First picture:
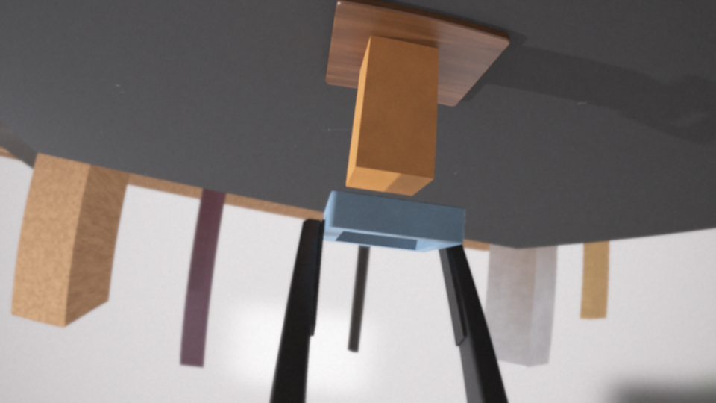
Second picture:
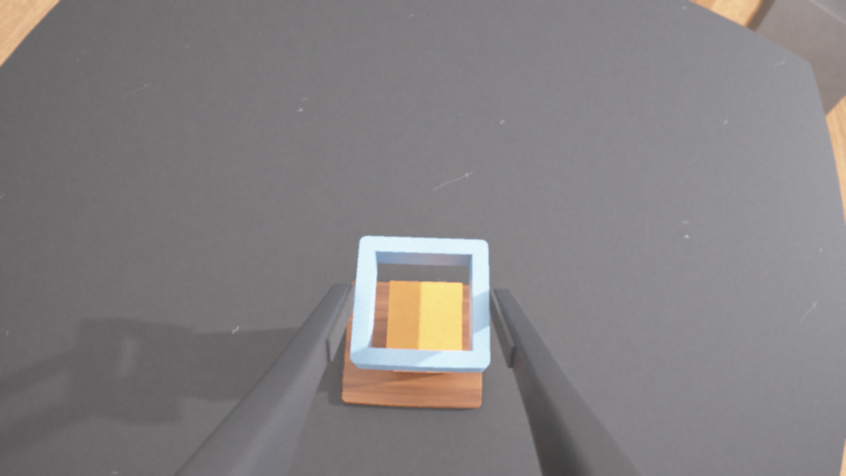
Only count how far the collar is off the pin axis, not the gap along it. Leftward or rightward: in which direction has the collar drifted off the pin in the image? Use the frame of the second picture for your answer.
Leftward
